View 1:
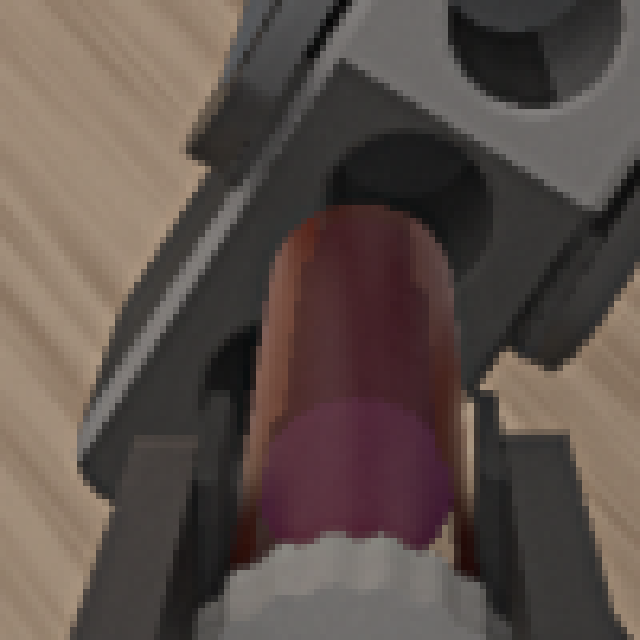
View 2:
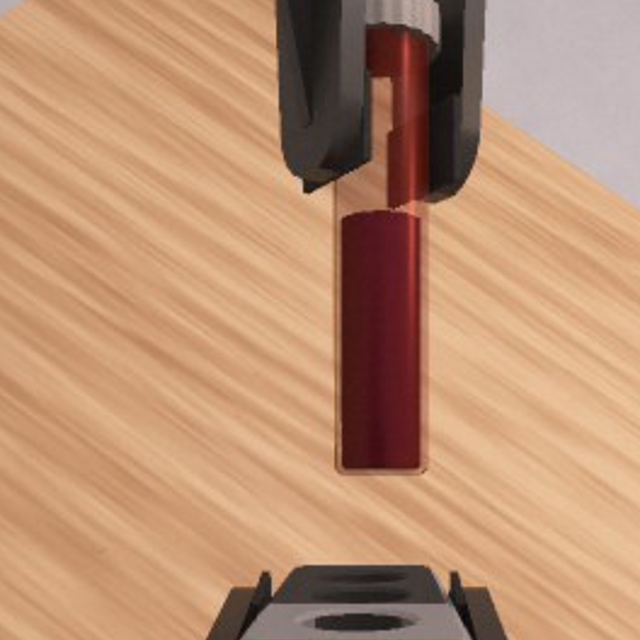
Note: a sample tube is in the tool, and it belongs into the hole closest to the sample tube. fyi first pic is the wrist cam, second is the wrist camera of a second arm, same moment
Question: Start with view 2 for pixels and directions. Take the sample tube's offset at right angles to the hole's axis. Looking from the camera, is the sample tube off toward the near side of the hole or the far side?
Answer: Far side
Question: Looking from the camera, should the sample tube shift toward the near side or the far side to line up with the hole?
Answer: Near side
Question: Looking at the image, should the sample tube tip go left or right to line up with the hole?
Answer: left
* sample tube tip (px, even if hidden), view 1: (361, 287)
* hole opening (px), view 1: (407, 217)
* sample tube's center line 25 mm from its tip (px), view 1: (358, 387)
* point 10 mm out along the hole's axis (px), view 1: (409, 247)
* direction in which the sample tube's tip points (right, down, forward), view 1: [0.01, -0.26, 0.96]
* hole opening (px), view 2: (360, 594)
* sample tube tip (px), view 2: (381, 474)
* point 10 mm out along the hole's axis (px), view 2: (360, 538)
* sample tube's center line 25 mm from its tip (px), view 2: (380, 335)
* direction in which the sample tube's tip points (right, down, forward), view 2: [0.00, 1.00, 0.04]
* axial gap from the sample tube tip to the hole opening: 21.6 mm
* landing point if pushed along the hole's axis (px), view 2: (381, 592)
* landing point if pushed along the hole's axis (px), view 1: (362, 218)
